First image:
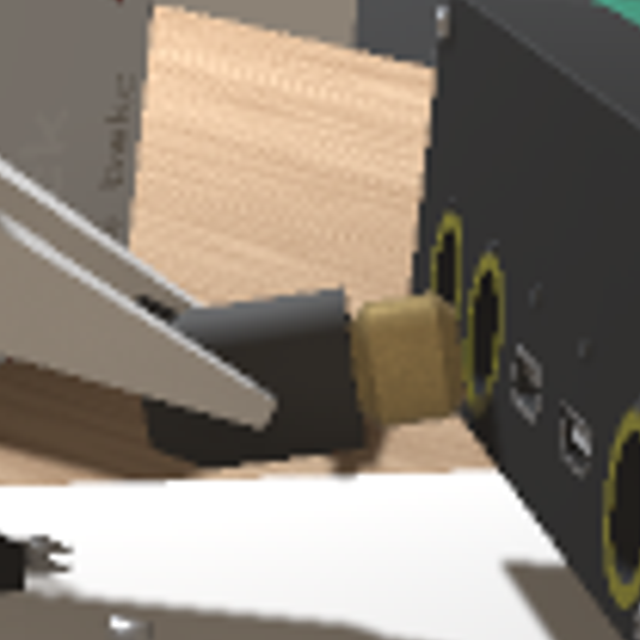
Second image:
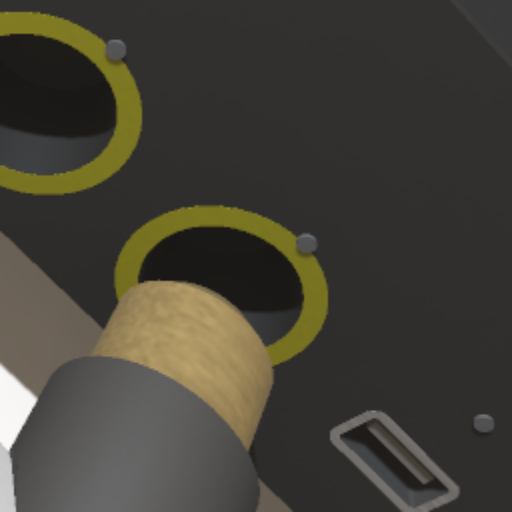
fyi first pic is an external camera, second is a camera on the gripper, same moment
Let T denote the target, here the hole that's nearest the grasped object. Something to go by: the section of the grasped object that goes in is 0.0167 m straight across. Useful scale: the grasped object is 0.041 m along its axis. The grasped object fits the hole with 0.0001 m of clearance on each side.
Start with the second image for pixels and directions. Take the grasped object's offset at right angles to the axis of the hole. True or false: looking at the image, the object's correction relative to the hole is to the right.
True

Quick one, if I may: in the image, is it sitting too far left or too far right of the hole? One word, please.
left

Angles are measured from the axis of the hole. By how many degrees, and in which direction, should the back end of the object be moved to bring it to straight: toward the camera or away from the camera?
4.2°, toward the camera

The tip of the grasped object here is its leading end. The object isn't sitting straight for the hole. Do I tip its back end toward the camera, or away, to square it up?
Toward

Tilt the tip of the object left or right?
Left

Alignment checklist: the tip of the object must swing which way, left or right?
left

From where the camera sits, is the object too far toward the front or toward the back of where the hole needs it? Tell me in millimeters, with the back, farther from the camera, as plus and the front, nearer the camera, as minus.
+2 mm
